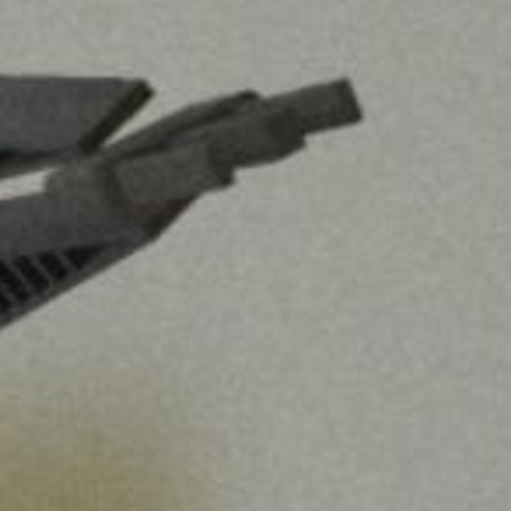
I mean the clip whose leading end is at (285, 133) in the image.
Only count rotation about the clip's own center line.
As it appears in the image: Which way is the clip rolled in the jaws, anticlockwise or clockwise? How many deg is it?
17° clockwise
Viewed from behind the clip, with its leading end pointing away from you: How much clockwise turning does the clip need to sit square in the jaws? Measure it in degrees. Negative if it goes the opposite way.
17
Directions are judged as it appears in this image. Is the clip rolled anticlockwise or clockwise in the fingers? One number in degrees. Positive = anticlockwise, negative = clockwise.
-17
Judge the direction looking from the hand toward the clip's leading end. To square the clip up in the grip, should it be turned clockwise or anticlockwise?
Clockwise
